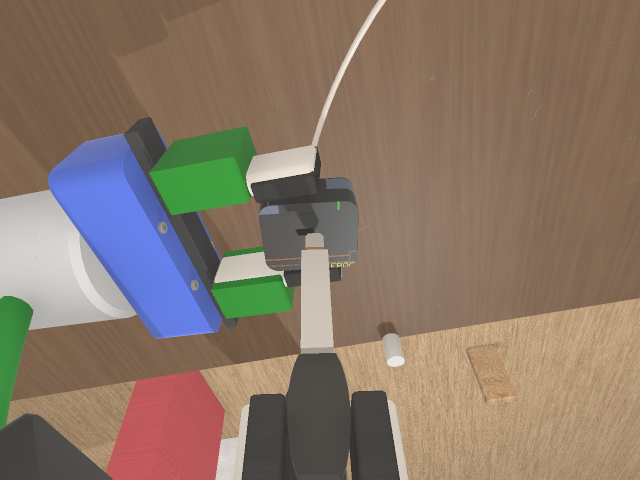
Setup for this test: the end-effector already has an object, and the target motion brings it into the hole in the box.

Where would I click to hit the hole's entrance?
x=305, y=232

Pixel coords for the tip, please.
x=314, y=234

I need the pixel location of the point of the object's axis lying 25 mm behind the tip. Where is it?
x=315, y=277

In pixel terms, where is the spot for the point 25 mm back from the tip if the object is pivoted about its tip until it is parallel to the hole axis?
x=317, y=275

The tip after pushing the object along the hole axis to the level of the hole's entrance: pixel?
x=314, y=231

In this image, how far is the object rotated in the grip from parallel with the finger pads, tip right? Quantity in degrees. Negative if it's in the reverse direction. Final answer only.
0

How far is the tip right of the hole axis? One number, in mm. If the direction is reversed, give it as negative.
3.6

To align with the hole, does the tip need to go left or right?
Left

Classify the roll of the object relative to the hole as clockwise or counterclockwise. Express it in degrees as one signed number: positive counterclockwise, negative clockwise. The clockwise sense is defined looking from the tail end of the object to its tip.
-2

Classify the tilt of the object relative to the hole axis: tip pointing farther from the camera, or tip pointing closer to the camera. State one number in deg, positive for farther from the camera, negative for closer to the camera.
-2

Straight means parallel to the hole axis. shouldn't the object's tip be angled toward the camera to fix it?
no

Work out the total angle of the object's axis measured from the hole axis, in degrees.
3
